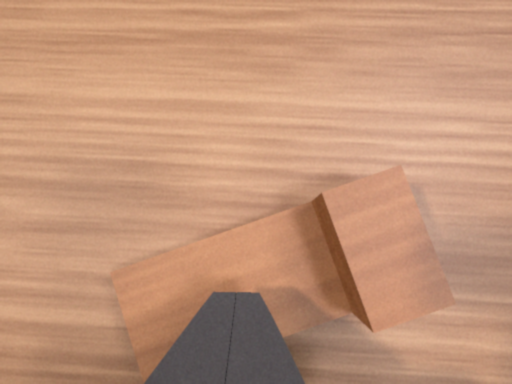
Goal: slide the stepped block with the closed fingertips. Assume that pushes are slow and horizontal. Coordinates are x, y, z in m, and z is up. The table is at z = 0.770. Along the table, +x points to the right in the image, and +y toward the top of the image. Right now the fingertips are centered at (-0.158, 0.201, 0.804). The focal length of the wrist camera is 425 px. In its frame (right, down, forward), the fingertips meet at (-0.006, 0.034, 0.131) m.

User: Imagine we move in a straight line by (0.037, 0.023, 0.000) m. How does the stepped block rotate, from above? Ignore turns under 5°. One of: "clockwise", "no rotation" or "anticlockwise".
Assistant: no rotation
